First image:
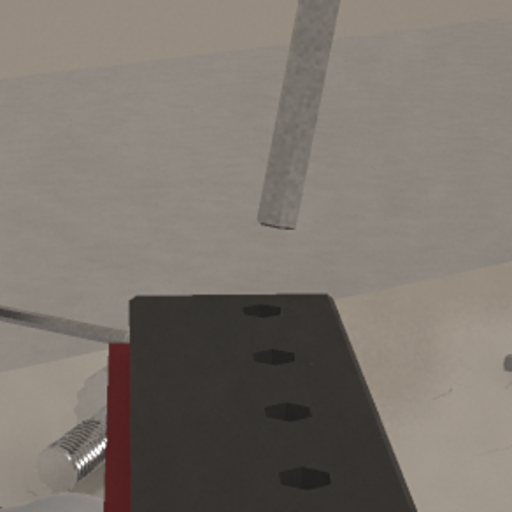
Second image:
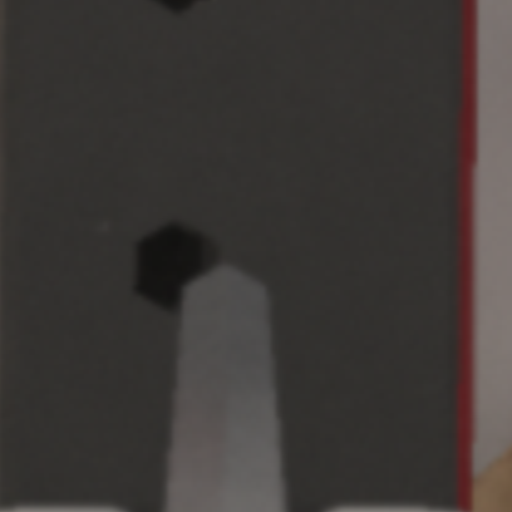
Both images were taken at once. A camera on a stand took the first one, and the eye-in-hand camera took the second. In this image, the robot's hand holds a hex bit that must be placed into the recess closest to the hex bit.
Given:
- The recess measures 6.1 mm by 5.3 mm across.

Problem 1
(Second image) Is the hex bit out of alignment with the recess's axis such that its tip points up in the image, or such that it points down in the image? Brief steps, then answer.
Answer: Tip at (225, 309)
30 mm back along its center line: (225, 432)
If it were straight, that would be at (342, 340)
The difference has a component of 91.3 px down in the image
At about 21.96 px/mm, that's 91.3 / 21.96 = 4.2 mm
Its tail end leans asin(4.2 / 30) = 8° that way, so its tip points up in the image
Answer: up

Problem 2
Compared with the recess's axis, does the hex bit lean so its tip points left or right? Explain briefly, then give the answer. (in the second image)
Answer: Tip at (225, 309)
30 mm back along its center line: (225, 432)
If it were straight, that would be at (342, 340)
The difference has a component of 114.0 px left
At about 21.49 px/mm, that's 114.0 / 21.49 = 5.3 mm
Its tail end leans asin(5.3 / 30) = 10° that way, so its tip points right
Answer: right

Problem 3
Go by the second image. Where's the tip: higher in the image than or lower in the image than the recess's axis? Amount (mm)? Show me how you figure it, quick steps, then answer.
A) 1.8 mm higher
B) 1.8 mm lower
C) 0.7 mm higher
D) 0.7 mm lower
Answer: Tip at (225, 309), recess at (176, 267)
Gap along the axis ≈ 16.8 mm
Pushed straight in, it lands at (177, 296)
Its miss has a component of 28.6 px down in the image
Scale that way ≈ 16.1 px/mm
Offset = 28.6 / 16.1 = 1.8 mm
Answer: B

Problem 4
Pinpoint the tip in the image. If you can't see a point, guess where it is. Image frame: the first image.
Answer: (275, 226)

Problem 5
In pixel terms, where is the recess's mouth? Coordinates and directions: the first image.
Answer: (273, 357)

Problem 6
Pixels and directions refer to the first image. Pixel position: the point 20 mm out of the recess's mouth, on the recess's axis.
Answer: (278, 204)

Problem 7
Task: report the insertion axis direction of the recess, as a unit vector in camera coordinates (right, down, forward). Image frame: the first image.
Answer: [0.02, 0.93, 0.37]

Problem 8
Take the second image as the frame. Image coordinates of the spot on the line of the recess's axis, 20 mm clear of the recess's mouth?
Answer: (234, 279)

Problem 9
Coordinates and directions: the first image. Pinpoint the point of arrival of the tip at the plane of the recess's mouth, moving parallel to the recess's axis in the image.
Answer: (272, 352)
